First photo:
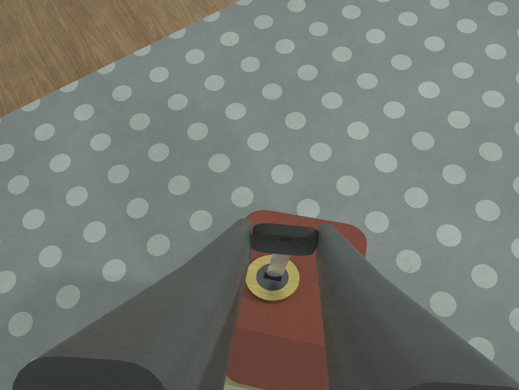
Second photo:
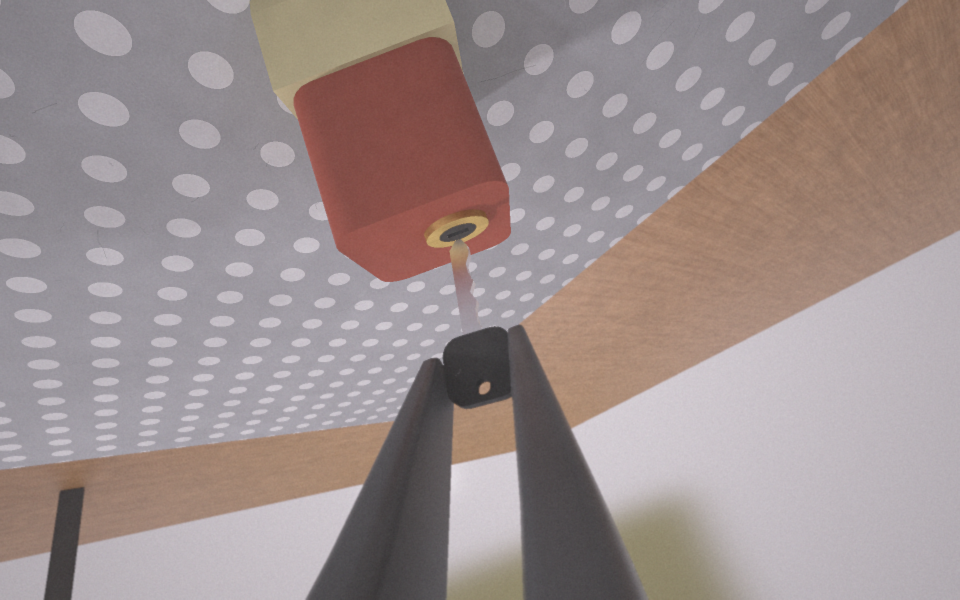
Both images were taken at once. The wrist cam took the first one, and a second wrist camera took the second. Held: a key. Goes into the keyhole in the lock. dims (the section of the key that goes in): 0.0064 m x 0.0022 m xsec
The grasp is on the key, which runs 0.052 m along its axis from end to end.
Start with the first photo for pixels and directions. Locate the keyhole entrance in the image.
(272, 276)
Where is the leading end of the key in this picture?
(273, 273)
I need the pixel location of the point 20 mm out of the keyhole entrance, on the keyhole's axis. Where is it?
(273, 244)
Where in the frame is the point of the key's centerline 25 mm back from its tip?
(279, 255)
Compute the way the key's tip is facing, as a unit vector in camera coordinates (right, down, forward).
[-0.05, 0.38, 0.93]
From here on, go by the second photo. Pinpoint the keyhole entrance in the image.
(458, 232)
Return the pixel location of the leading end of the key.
(459, 242)
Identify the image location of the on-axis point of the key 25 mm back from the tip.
(471, 311)
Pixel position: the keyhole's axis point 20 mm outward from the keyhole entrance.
(479, 291)
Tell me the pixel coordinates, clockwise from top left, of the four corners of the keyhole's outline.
(446, 235), (467, 227), (468, 230), (448, 237)
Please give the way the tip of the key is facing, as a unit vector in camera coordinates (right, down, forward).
[-0.16, -0.85, 0.51]
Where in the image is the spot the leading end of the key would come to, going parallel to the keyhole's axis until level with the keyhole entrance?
(455, 232)
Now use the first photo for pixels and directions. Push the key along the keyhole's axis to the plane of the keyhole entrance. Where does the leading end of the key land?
(273, 278)
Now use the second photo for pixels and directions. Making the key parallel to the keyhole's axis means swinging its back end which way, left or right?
Right
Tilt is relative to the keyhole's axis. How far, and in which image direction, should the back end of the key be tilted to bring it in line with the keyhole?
8° to the right
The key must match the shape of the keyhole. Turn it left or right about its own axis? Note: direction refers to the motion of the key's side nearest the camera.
Right
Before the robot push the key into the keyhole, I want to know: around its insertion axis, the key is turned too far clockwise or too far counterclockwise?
Too far counterclockwise
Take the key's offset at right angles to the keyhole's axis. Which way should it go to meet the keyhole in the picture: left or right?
Right
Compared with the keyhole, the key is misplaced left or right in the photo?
Left
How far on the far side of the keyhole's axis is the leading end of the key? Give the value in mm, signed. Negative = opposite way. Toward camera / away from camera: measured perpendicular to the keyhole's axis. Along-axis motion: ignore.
-0.7
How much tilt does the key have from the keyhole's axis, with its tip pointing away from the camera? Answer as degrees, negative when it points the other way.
20
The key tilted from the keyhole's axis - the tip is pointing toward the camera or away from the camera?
Away
